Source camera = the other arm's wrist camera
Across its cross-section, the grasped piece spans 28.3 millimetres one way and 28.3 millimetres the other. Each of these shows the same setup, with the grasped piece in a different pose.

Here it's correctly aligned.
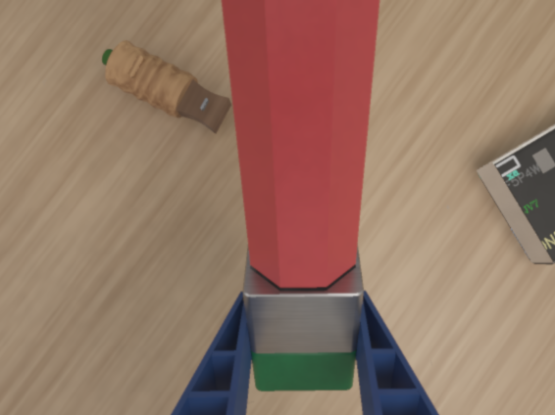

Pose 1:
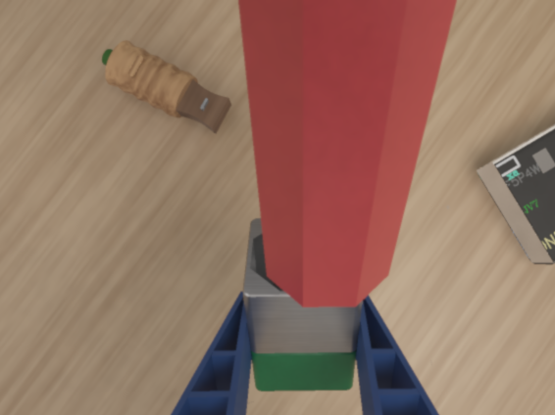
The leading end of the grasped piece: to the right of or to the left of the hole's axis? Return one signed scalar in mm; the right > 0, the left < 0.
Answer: +6

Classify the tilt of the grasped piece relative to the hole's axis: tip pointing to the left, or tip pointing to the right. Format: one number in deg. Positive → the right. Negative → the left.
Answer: -1

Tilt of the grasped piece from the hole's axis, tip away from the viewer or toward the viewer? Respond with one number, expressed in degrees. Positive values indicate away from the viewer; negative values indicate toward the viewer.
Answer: +10
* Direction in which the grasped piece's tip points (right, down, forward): [-0.01, 0.62, 0.79]

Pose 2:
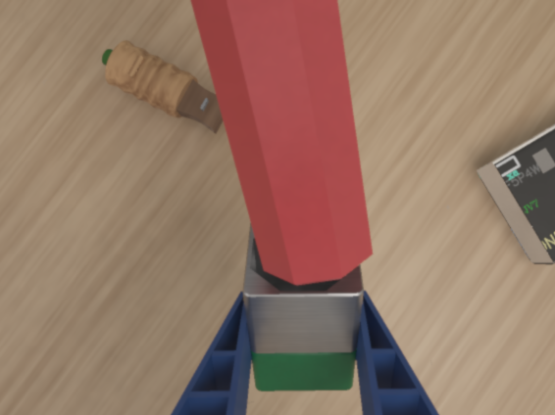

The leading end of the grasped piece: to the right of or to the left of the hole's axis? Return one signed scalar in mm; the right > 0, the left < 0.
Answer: +4

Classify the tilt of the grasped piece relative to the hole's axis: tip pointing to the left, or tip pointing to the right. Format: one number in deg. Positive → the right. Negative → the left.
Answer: +11

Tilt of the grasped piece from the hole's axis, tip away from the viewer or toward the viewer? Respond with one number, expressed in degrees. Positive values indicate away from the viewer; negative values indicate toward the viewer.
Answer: -13
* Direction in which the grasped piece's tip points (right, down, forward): [0.18, 0.86, 0.48]

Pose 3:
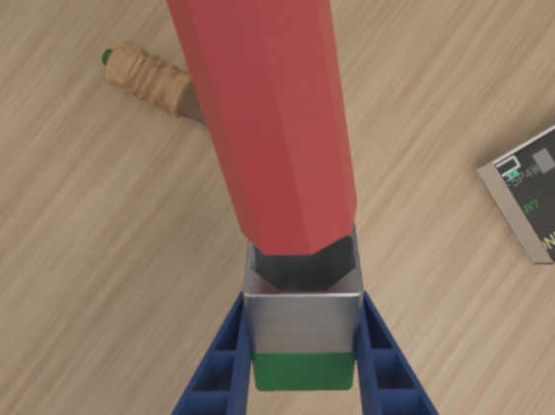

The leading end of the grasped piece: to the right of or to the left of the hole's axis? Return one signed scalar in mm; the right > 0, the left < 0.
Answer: 0

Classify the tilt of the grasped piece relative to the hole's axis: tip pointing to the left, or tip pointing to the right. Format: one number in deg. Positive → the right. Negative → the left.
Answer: +10

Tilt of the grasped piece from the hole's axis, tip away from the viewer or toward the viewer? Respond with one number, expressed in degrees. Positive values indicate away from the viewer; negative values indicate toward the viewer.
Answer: -4
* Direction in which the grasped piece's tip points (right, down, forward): [0.17, 0.78, 0.60]

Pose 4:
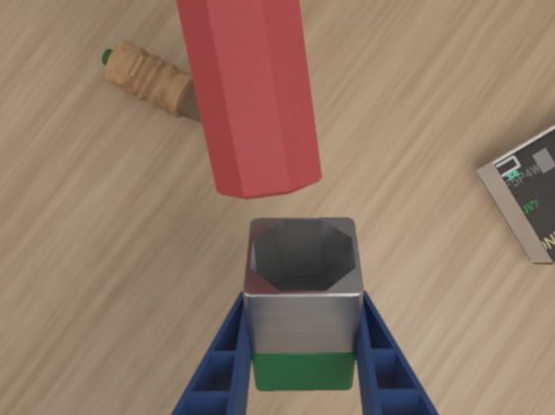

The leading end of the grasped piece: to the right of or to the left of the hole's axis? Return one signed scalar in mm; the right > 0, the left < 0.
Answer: -8

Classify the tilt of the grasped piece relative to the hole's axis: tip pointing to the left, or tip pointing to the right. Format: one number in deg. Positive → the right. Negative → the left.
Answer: +7

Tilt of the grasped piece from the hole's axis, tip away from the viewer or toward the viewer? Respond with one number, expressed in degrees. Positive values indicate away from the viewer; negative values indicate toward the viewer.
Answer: -21
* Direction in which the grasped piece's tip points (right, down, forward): [0.13, 0.92, 0.36]

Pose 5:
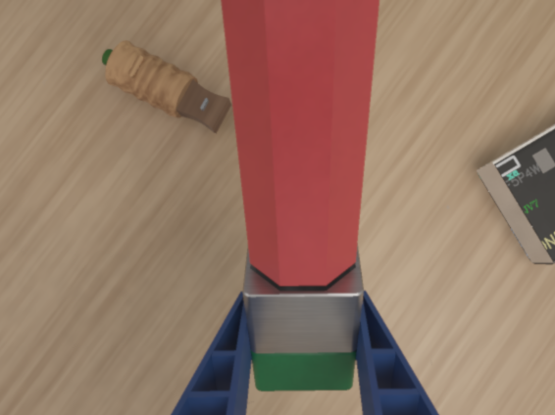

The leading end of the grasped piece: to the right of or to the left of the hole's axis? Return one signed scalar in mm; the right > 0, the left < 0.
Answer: 0

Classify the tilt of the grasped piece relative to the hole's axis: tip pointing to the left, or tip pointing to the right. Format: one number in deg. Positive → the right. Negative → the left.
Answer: 0

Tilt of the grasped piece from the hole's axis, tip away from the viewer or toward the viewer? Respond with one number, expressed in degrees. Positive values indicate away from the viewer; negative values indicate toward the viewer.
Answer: 0
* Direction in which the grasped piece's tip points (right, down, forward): [0.00, 0.75, 0.67]

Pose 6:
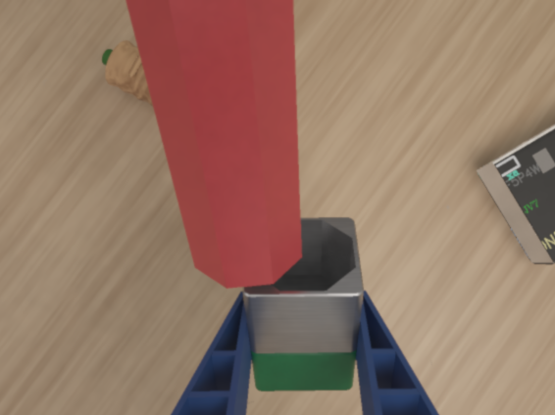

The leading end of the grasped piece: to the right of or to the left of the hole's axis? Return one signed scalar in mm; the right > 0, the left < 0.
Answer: -15

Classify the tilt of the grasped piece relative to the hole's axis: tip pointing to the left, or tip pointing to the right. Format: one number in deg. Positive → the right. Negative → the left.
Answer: +1

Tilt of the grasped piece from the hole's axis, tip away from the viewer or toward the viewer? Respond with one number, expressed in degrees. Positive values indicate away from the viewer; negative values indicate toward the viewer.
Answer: +2
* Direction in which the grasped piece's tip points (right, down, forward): [0.01, 0.72, 0.69]

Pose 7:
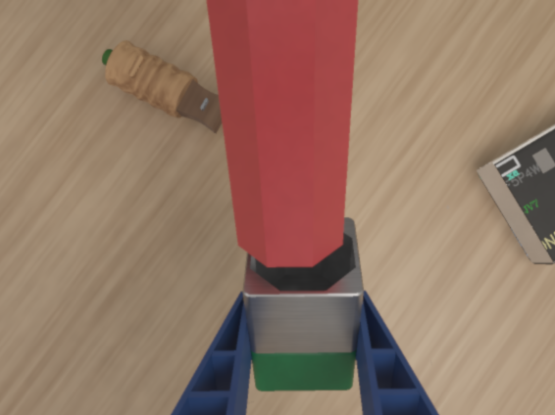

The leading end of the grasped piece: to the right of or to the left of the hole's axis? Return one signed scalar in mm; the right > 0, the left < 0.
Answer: -3

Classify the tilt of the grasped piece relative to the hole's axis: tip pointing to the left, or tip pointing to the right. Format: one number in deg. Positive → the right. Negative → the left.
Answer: 0

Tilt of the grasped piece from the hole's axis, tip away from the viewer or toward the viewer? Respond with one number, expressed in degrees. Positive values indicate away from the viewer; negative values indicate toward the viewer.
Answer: 0
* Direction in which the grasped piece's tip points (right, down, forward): [0.00, 0.75, 0.67]
